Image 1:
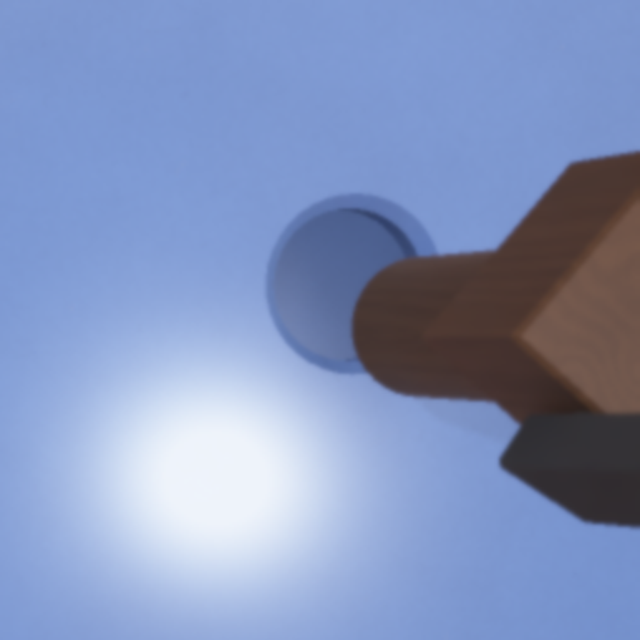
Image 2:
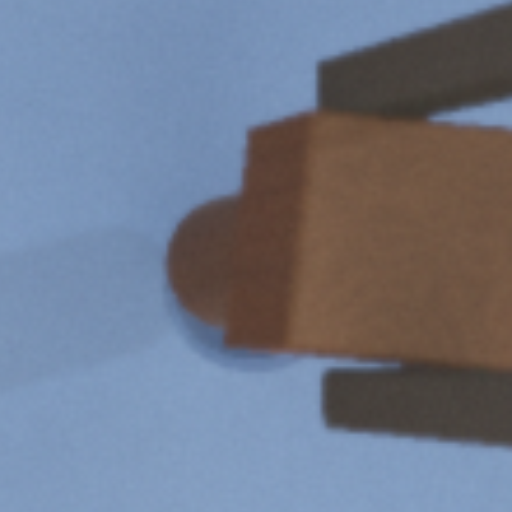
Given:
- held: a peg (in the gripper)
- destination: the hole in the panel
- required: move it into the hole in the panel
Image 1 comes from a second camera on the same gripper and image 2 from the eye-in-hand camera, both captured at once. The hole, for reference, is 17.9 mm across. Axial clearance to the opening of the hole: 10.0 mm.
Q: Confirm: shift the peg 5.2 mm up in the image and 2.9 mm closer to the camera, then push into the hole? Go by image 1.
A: Yes. It's already straight, so go ahead.
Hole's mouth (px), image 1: (354, 284)
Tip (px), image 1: (420, 327)
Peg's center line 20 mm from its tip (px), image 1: (513, 325)
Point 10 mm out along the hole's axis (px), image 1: (393, 281)
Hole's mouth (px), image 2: (254, 285)
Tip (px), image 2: (236, 262)
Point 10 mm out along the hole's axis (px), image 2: (285, 283)
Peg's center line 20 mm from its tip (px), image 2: (302, 255)
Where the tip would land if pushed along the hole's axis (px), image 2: (207, 265)
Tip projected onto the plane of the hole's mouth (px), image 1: (380, 327)
